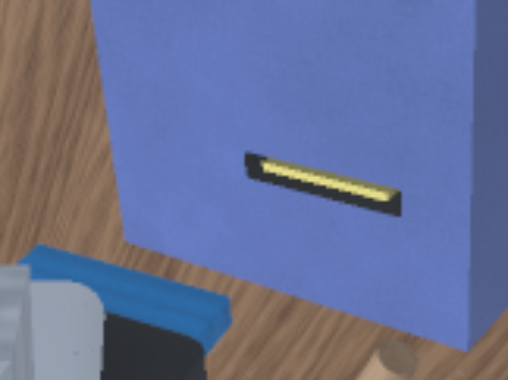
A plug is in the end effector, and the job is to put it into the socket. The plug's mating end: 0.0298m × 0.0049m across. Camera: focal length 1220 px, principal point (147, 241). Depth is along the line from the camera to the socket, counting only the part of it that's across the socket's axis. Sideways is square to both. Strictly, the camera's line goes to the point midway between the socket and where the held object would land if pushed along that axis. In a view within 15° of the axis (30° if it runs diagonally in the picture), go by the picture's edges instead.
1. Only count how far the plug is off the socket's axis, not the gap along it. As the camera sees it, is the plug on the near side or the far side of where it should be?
the near side

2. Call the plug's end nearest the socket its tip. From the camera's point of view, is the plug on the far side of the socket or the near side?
The near side

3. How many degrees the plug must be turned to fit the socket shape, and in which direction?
3.6° counterclockwise

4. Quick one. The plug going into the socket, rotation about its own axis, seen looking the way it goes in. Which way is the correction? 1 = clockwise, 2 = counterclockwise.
2

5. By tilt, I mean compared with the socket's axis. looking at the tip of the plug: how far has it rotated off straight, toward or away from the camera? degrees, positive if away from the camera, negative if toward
+4.8°

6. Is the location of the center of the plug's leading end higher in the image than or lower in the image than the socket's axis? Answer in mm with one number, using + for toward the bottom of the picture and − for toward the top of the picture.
-5.3

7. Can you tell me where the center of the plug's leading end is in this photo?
(131, 282)

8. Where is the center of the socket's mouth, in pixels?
(319, 183)

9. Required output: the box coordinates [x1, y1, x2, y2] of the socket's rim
[244, 151, 401, 218]

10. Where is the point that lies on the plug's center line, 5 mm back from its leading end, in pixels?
(112, 303)

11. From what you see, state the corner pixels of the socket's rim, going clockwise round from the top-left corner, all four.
(244, 151), (401, 189), (401, 218), (246, 177)

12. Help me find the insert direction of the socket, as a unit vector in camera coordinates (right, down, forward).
[0.63, -0.46, 0.63]

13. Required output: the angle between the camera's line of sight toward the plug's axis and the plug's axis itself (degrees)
48.1

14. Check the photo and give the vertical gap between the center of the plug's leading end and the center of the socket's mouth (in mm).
50.2

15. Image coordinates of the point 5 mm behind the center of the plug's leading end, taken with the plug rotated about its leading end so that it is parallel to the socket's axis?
(107, 301)

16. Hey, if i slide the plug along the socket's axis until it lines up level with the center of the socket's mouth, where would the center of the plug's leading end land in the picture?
(333, 131)

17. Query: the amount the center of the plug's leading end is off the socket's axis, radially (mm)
10.6
